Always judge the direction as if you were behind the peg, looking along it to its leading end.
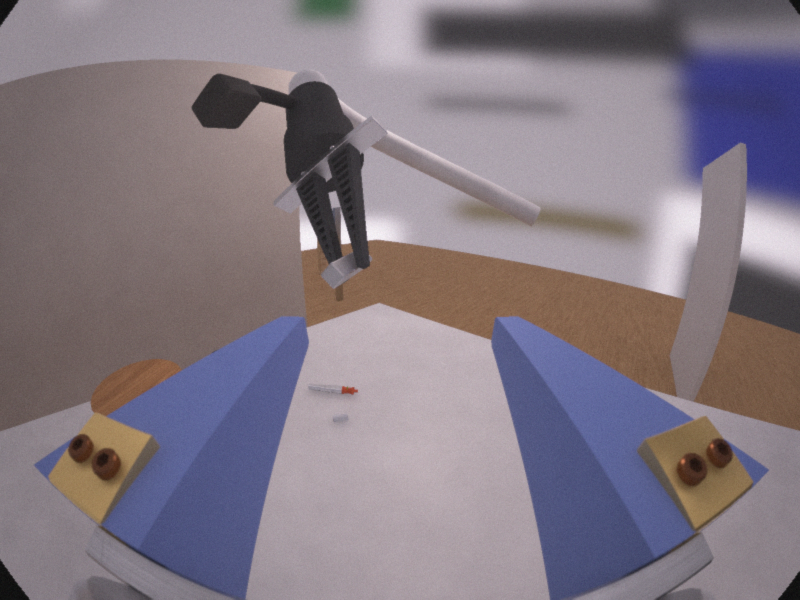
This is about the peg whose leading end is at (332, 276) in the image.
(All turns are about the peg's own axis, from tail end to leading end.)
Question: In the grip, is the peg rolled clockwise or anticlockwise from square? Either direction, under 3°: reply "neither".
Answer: Clockwise
